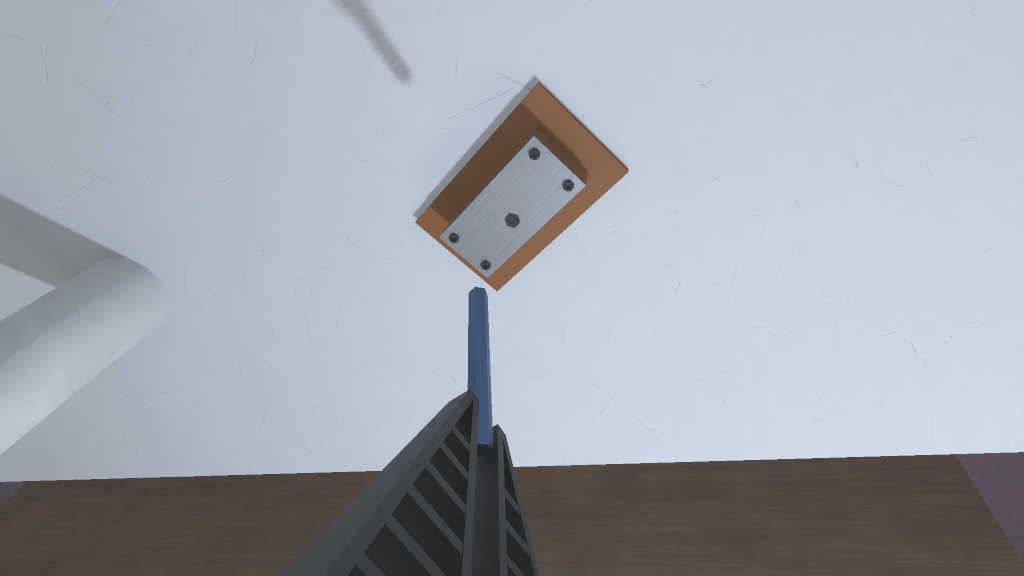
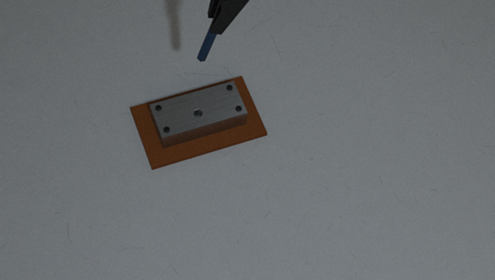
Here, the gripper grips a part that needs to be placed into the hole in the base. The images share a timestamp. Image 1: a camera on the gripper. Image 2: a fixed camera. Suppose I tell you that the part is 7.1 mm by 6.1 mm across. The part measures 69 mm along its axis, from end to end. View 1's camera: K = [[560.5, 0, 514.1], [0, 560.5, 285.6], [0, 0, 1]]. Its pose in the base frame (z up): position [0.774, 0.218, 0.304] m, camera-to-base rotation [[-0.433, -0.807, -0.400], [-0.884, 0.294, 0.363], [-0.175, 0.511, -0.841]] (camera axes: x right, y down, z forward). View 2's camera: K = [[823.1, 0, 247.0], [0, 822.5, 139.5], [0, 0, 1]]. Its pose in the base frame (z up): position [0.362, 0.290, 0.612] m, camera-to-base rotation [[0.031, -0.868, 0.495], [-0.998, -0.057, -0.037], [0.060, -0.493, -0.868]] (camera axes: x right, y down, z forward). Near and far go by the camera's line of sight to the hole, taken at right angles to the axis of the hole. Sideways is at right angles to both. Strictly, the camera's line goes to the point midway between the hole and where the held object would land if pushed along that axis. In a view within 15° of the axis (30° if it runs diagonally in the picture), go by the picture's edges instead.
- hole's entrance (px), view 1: (512,220)
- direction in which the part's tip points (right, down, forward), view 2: [-0.23, 0.32, 0.92]
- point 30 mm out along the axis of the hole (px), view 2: (198,92)
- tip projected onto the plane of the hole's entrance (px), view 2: (200,110)
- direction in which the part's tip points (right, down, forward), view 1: [-0.06, -0.58, 0.81]

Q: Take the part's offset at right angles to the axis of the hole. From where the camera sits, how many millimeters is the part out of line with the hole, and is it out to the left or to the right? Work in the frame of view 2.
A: 1.9 mm, to the right

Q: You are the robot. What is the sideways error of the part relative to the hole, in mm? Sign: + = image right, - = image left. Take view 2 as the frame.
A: +1.9 mm

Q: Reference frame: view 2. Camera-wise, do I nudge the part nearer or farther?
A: nearer

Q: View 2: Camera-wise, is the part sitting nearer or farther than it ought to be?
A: farther
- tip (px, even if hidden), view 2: (201,57)
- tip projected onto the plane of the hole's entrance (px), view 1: (512,214)
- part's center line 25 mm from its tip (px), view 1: (478,339)
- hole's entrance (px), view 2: (197,113)

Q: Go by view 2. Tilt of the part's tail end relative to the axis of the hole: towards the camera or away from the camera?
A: towards
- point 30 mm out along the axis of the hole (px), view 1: (499,249)
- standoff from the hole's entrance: 70.5 mm
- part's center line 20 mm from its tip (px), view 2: (206,45)
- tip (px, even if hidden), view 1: (478,293)

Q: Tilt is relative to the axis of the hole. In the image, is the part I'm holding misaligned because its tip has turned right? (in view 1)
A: No
